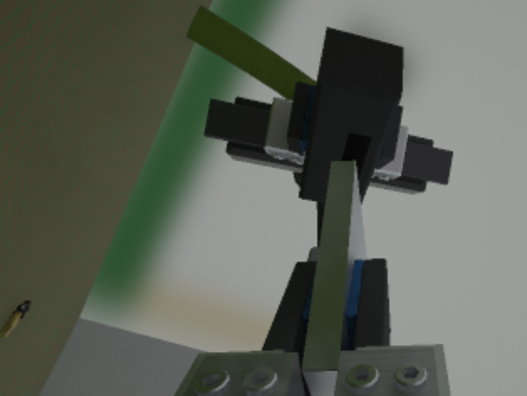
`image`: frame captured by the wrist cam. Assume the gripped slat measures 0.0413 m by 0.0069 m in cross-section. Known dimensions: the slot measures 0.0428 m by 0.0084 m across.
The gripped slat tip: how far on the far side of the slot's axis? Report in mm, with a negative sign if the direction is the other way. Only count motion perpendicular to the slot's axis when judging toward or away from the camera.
-20.4

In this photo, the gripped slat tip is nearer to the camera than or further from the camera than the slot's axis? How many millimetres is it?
20.4 mm nearer

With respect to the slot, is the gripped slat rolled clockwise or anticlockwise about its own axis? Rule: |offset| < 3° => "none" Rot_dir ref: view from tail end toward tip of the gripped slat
anticlockwise

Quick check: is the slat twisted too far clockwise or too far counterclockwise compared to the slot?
counterclockwise

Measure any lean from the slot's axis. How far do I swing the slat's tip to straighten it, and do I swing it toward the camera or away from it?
13.7°, toward the camera

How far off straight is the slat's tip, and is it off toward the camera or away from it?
13.7°, away from the camera

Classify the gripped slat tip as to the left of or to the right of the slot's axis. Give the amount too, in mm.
2.2 mm right

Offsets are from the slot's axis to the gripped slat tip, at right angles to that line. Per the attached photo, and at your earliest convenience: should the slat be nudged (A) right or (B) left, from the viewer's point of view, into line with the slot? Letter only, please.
B

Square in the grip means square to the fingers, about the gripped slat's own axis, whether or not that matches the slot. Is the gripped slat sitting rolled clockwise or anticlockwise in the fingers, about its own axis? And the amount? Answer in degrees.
0.0°
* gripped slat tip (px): [351, 213]
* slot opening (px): [349, 171]
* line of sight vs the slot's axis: 51.1°
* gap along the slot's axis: 33.3 mm
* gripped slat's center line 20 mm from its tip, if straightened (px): [345, 269]
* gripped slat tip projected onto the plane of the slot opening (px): [359, 136]
